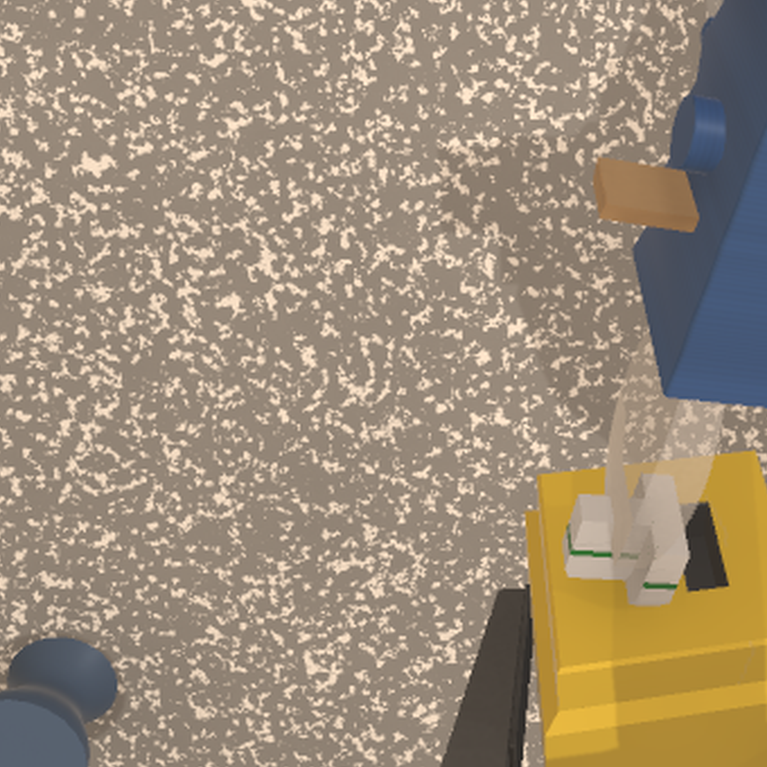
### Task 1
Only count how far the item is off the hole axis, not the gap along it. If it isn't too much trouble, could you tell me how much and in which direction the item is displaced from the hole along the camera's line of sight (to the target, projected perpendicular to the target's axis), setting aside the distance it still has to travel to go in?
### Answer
4 mm toward the camera
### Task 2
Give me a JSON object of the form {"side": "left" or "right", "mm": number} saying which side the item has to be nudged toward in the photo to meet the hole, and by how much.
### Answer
{"side": "right", "mm": 6}
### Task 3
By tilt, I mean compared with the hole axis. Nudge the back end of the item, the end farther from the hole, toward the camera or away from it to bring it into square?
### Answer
Toward the camera
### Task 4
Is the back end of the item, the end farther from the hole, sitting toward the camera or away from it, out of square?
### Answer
Away from it
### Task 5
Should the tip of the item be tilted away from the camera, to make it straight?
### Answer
Yes
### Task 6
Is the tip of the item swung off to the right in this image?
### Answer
No.
